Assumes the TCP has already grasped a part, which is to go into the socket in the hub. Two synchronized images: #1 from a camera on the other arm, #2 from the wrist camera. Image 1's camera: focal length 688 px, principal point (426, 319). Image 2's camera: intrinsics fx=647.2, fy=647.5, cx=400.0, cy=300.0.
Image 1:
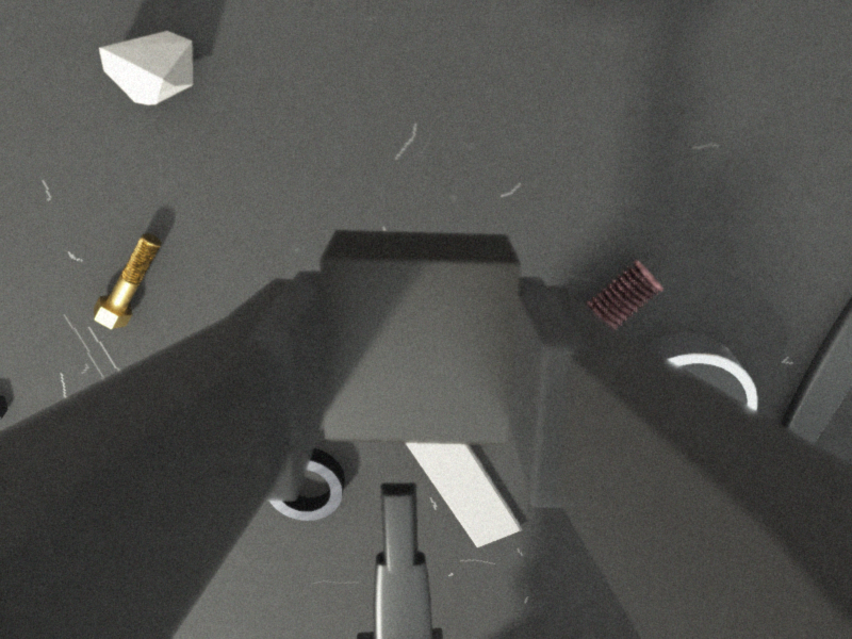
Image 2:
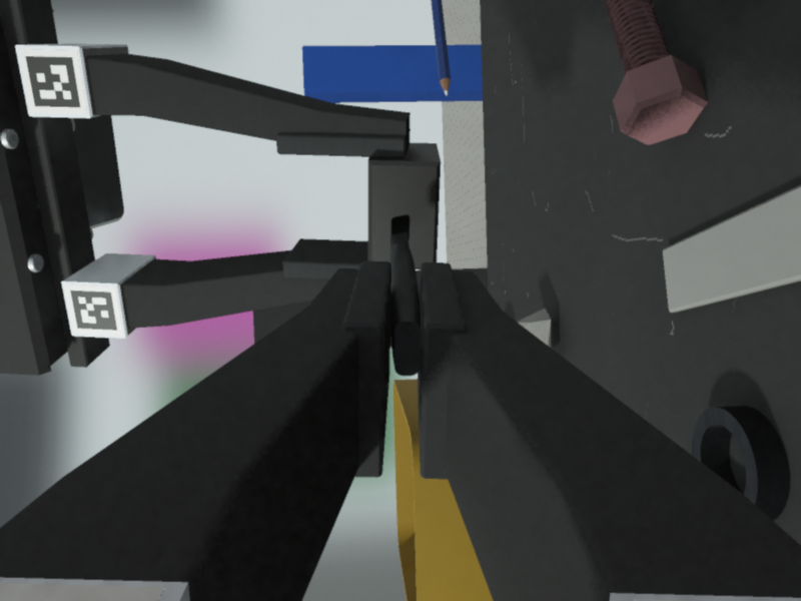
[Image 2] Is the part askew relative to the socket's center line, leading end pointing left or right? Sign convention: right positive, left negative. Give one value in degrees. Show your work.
Leading end at (398, 245)
50 mm back along its center line: (405, 323)
If it were straight, that would be at (393, 335)
The difference has a component of 10.9 px right
At about 5.93 px/mm, that's 10.9 / 5.93 = 1.8 mm
Its rear end leans asin(1.8 / 50) = 2° that way, so its leading end points left
So: -2
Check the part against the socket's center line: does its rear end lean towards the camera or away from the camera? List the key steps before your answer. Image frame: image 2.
Leading end at (398, 245)
50 mm back along its center line: (405, 323)
If it were straight, that would be at (393, 335)
The difference has a component of 11.9 px towards the camera
At about 5.38 px/mm, that's 11.9 / 5.38 = 2.2 mm
Its rear end leans asin(2.2 / 50) = 3° that way, so its leading end points away from the camera
So: towards
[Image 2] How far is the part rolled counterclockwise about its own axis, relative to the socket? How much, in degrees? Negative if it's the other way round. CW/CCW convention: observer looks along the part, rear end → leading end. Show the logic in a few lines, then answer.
Across its leading end, its midline runs from (390, 244) to (407, 245)
Matched to the socket, that would run from (390, 244) to (407, 245)
So it's rolled about 0°
So: 0
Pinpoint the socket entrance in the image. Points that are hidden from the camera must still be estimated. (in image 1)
(400, 420)
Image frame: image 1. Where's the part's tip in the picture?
(397, 489)
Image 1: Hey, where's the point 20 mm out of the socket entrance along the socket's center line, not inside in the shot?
(398, 518)
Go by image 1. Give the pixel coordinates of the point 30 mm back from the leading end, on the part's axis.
(402, 617)
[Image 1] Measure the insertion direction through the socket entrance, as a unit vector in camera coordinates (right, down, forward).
[0.03, -0.94, -0.35]
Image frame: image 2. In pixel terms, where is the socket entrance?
(400, 228)
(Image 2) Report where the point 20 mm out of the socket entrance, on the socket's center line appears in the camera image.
(399, 252)
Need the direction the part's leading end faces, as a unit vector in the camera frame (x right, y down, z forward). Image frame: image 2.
[-0.02, -0.34, 0.94]
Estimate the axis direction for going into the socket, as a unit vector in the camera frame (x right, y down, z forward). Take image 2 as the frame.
[0.02, -0.38, 0.92]
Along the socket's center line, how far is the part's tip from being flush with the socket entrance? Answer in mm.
13.7 mm
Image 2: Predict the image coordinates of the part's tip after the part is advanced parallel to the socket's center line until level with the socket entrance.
(399, 229)
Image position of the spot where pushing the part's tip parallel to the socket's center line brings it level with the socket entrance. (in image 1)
(399, 420)
